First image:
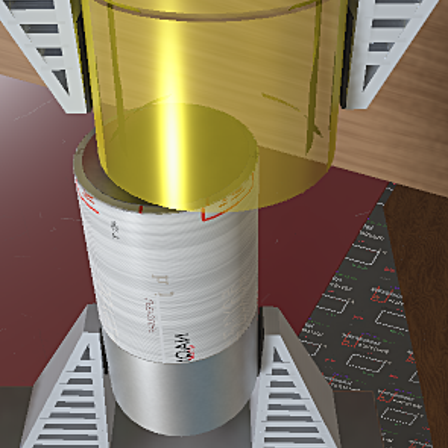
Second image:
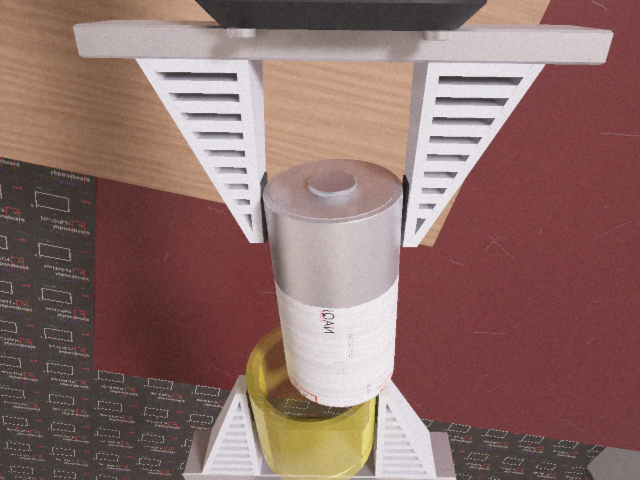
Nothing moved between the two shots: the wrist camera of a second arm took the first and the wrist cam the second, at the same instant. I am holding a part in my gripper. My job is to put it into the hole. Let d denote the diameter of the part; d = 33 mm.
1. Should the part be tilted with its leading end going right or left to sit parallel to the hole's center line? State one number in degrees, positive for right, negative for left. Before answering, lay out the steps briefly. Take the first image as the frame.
Leading end at [165, 150]
50 mm back along its center line: [181, 336]
If it were straight, that would be at [177, 349]
The difference has a component of 4.5 px right
At about 4.66 px/mm, that's 4.5 / 4.66 = 1.0 mm
Its rear end leans asin(1.0 / 50) = 1° that way, so its leading end points left
Answer: +1
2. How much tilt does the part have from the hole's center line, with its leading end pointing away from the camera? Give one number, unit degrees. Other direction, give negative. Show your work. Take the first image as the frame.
Leading end at [165, 150]
50 mm back along its center line: [181, 336]
If it were straight, that would be at [177, 349]
The difference has a component of 12.4 px away from the camera
At about 3.63 px/mm, that's 12.4 / 3.63 = 3.4 mm
Its rear end leans asin(3.4 / 50) = 4° that way, so its leading end points toward the camera
Answer: -4
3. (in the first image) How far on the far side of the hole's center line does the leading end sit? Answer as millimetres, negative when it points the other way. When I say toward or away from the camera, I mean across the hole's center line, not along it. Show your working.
The first image: leading end at [165, 150], hole at [216, 140]
The second image: leading end at [339, 361], hole at [311, 366]
Let g be the gap along the axis, d the offset away from the first image's camera, and s the offset to the right in the first image
s ≈ -9.0 mm
In the first image it looks 1.6 mm out along the axis: 0.85 g - 0.52 d - 0.02 s = 1.6
In the second image it looks 0.5 mm out along the axis: 0.6 g + 0.79 d + 0.13 s = 0.5
Solving: g = 2.0 mm, d = 0.6 mm
Answer: +0.6
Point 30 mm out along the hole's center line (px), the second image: [305, 298]
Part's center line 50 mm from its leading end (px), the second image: [334, 225]
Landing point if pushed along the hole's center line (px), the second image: [340, 366]
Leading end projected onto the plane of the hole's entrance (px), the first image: [165, 140]
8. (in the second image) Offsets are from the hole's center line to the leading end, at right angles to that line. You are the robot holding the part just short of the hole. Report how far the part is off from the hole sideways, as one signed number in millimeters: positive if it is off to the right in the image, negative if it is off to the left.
+9.0 mm
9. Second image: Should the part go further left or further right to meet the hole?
left
